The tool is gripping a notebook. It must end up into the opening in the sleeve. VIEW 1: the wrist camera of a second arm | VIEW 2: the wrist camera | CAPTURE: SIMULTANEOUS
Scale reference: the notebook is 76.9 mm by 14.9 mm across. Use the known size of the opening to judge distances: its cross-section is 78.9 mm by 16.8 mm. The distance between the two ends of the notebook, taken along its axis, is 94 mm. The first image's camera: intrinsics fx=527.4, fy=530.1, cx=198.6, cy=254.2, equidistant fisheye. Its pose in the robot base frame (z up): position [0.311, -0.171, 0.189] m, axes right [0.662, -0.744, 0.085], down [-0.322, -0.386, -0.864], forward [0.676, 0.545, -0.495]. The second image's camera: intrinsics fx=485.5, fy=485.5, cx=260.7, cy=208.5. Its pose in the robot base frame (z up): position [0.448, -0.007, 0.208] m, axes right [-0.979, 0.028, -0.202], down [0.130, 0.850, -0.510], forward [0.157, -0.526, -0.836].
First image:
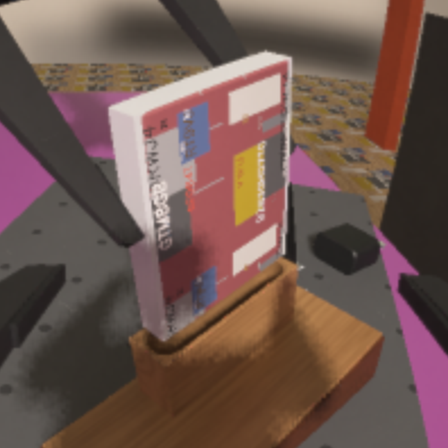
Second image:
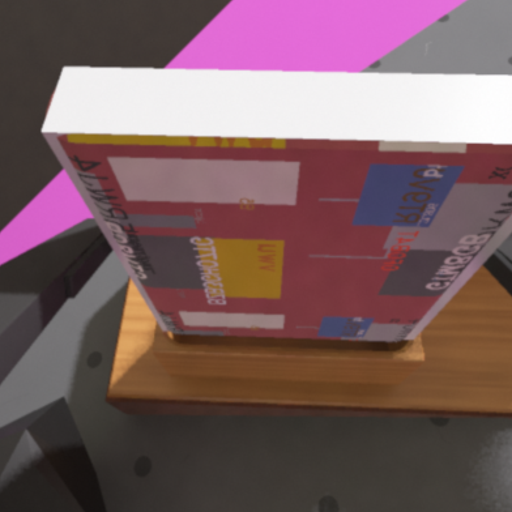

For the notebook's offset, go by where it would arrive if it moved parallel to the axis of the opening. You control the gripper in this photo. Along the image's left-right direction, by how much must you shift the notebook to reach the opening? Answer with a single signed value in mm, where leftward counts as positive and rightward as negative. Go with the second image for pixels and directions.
-0.8 mm
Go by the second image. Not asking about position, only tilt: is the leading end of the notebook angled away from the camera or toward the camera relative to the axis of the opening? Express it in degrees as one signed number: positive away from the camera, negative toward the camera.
0
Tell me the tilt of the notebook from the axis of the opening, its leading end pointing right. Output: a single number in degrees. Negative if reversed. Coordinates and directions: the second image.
0
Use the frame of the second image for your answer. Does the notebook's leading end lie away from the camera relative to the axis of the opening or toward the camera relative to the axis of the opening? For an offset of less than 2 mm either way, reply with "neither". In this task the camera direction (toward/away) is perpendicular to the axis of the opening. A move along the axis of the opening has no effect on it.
neither
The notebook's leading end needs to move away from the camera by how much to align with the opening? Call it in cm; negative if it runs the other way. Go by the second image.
0.04
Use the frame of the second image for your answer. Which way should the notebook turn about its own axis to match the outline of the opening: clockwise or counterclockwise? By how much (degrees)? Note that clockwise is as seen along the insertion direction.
0°
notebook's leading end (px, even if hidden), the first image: [219, 286]
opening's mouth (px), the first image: [219, 299]
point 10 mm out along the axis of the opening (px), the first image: [218, 282]
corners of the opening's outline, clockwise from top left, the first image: [139, 337], [262, 251], [289, 265], [166, 358]
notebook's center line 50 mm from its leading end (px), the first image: [215, 187]
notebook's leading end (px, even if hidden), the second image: [285, 314]
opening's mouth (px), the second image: [287, 320]
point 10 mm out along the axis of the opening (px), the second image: [288, 310]
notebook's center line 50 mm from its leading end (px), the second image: [293, 241]
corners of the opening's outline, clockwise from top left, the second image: [169, 292], [407, 299], [413, 351], [162, 342]
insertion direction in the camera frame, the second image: [0.01, 0.51, 0.86]
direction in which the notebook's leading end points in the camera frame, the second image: [0.01, 0.51, 0.86]
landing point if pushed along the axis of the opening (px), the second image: [285, 321]
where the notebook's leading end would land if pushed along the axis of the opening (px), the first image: [220, 298]
